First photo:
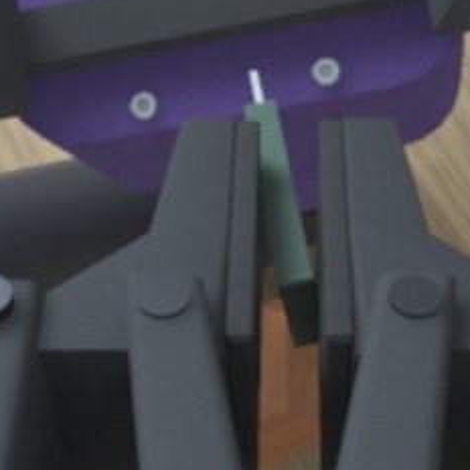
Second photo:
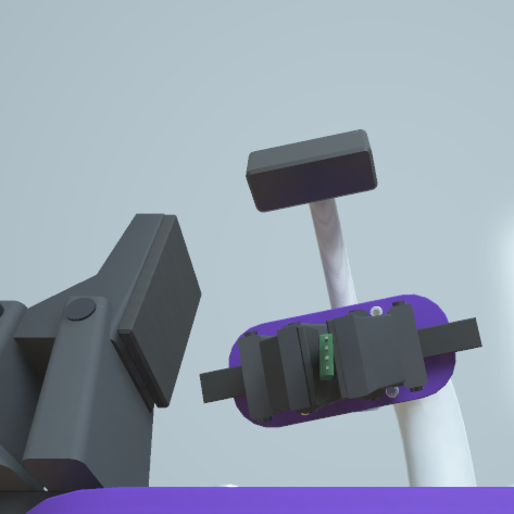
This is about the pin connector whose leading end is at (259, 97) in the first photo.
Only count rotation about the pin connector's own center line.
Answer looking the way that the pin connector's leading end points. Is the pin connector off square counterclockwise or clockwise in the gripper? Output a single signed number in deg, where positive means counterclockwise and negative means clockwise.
8.9
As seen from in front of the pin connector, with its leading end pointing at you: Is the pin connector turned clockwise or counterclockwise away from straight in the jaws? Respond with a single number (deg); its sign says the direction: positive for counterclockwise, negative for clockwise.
-8.9
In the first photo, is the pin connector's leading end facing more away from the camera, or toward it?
away
